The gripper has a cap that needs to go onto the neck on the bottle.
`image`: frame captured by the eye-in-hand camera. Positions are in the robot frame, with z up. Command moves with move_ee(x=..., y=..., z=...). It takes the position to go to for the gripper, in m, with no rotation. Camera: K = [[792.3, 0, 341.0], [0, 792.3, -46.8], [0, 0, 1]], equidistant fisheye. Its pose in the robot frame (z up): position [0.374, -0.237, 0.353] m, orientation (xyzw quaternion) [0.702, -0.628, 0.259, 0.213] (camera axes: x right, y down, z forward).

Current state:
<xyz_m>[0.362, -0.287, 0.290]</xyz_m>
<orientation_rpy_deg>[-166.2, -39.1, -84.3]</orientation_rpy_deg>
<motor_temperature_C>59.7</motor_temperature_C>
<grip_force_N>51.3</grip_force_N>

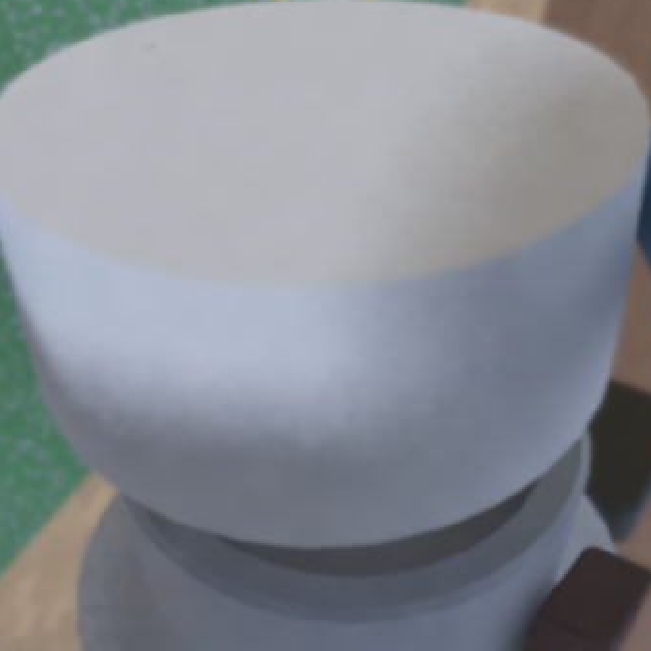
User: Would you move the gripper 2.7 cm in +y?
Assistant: move_ee(x=0.362, y=-0.260, z=0.290)

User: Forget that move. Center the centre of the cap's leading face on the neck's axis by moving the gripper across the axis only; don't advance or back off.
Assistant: move_ee(x=0.362, y=-0.290, z=0.292)
